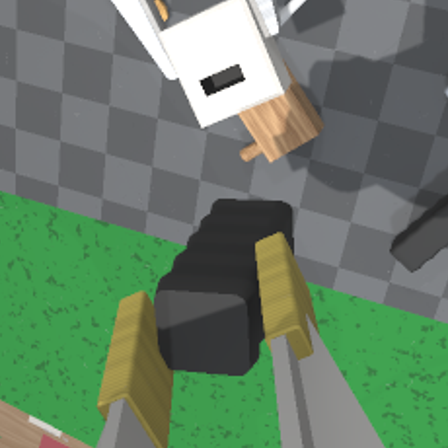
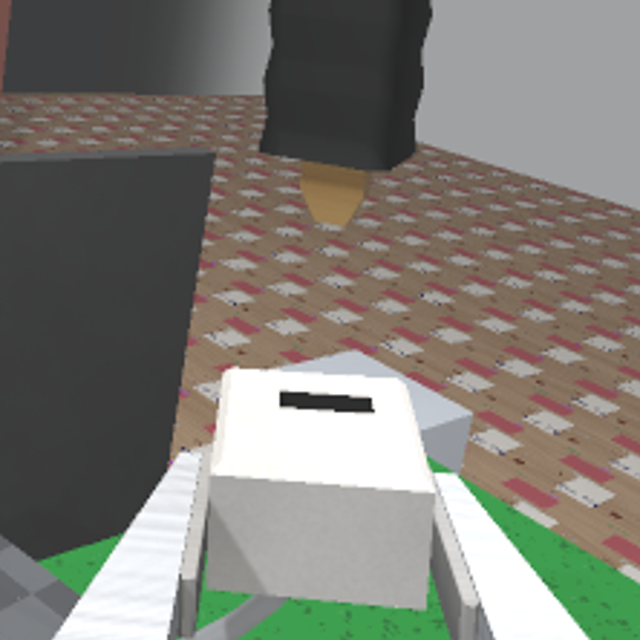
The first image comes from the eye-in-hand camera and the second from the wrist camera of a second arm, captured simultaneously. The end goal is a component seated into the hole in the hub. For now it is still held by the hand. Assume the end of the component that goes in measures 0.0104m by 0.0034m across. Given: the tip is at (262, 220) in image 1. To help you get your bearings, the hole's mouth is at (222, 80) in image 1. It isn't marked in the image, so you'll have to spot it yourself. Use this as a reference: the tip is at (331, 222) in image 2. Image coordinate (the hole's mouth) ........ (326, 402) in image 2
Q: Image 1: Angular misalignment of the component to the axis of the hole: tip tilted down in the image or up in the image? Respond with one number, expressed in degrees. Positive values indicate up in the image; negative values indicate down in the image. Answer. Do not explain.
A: 1

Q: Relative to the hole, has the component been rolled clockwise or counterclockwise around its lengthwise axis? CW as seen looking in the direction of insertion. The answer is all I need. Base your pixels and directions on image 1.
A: Clockwise

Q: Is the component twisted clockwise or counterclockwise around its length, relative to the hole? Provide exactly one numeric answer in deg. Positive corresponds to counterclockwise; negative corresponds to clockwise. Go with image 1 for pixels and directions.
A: -22

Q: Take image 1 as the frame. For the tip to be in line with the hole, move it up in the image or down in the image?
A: Up

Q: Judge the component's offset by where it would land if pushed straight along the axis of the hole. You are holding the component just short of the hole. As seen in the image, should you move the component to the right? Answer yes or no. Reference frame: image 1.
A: No

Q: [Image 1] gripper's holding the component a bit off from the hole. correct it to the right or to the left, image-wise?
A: to the left

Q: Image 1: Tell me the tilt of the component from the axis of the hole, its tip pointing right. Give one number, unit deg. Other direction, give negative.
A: 2

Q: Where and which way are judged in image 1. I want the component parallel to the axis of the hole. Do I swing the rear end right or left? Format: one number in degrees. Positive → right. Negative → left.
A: 2

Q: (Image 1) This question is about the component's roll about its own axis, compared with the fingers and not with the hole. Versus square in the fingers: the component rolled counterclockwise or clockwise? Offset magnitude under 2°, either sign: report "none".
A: Clockwise
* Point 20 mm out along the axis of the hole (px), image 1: (205, 97)
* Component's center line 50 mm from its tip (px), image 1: (215, 308)
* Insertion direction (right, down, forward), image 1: [0.21, -0.45, 0.87]
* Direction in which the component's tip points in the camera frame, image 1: [0.25, -0.45, 0.86]
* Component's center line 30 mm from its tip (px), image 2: (349, 36)
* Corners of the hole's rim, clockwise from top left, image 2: (279, 390), (371, 397), (375, 414), (279, 407)
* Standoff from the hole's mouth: 13.6 mm
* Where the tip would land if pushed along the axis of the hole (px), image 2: (326, 302)
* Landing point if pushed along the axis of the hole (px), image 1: (269, 202)

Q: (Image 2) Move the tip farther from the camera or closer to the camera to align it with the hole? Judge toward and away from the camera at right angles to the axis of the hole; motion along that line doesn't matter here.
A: Closer

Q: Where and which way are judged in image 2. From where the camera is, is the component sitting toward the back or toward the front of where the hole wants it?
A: back
